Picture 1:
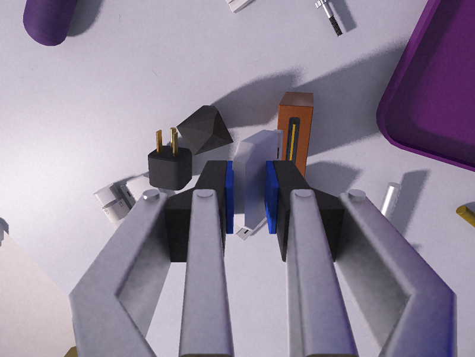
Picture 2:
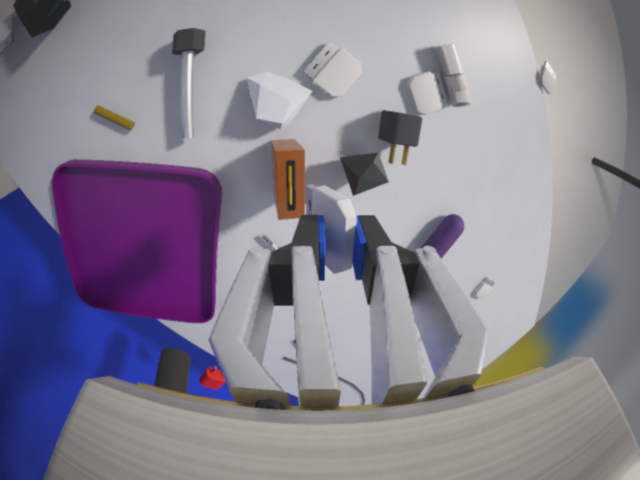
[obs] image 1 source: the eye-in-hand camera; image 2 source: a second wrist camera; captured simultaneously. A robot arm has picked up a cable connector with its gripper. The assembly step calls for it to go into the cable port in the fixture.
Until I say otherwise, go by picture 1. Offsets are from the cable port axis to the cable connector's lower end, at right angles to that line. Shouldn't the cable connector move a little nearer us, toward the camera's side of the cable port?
No
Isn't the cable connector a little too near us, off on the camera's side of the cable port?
Yes
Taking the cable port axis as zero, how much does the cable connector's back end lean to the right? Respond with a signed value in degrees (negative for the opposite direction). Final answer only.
-17
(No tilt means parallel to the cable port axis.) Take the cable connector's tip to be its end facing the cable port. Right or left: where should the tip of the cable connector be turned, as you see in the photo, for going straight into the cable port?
left
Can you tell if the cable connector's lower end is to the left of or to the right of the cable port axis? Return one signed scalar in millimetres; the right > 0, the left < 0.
-5.2
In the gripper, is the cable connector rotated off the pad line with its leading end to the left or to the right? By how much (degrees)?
right, 30 deg
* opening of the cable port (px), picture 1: [291, 147]
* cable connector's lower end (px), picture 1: [277, 164]
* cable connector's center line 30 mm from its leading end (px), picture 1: [245, 189]
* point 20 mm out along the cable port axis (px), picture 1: [289, 159]
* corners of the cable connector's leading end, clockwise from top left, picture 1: [275, 128], [283, 130], [279, 196], [271, 194]
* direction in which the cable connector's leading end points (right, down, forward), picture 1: [0.50, -0.37, 0.78]
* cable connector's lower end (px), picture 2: [309, 214]
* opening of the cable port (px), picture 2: [290, 186]
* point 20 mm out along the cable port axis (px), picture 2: [295, 197]
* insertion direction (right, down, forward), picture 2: [-0.22, -0.51, 0.84]
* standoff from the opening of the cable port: 36.7 mm
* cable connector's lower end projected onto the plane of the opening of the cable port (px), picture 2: [298, 190]
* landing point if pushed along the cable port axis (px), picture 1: [283, 140]
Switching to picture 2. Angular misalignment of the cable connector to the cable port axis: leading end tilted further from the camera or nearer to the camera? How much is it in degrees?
nearer, 6 deg
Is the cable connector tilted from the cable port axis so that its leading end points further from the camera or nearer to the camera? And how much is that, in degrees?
nearer, 6 deg
